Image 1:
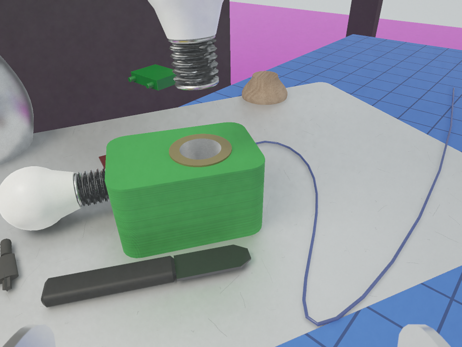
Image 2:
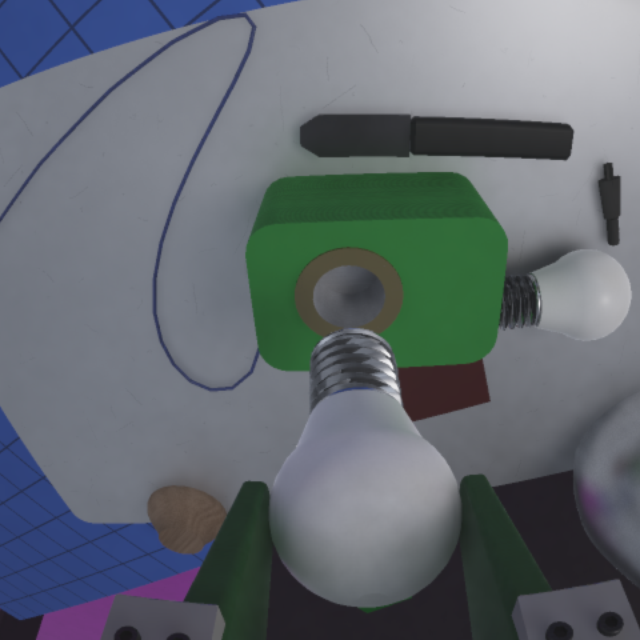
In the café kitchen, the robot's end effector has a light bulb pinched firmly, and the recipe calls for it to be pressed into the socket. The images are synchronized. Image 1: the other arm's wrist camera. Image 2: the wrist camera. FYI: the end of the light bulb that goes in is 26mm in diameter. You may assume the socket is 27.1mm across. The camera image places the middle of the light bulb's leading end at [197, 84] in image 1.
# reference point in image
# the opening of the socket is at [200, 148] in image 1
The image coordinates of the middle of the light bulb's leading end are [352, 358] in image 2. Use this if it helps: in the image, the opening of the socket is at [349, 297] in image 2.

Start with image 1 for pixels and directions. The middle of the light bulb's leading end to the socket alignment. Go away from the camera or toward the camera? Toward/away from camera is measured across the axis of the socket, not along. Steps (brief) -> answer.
Image 1: leading end at [197, 84], socket at [200, 148]
Image 2: leading end at [352, 358], socket at [349, 297]
Let g be the gap along the axis, d the offset away from image 1's camera, and s the offset to the right in image 1
s ≈ 0.7 mm
In image 1 it looks 36.4 mm out along the axis: 0.87 g + 0.5 d = 36.4
In image 2 it looks 18.4 mm out along the axis: 0.51 g + 0.85 d - 0.14 s = 18.4
Solving: g = 44.8 mm, d = -5.1 mm
Answer: away
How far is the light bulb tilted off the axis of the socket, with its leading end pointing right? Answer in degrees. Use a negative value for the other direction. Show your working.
Leading end at [197, 84]
30 mm back along its center line: [190, 27]
If it were straight, that would be at [193, 28]
The difference has a component of 2.2 px left
At about 1.92 px/mm, that's 2.2 / 1.92 = 1.1 mm
Its tail end leans asin(1.1 / 30) = 2° that way, so its leading end points right
Answer: 2
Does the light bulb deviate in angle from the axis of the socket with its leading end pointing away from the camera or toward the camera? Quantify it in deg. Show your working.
If it were straight, the light bulb would be seen about 70° from end-on
It's seen about 75° from end-on
Its tail end leans 75 - 70 = 5° away from the camera, so its leading end points toward the camera
Answer: 5 degrees toward
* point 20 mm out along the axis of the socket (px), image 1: [198, 120]
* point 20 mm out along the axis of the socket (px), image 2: [350, 327]
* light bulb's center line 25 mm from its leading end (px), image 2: [357, 421]
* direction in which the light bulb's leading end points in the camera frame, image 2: [-0.07, -0.55, 0.83]
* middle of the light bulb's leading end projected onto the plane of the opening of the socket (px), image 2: [348, 285]
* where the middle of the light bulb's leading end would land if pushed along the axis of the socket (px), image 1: [201, 152]
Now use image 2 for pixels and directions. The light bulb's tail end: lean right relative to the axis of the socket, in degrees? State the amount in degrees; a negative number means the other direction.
1
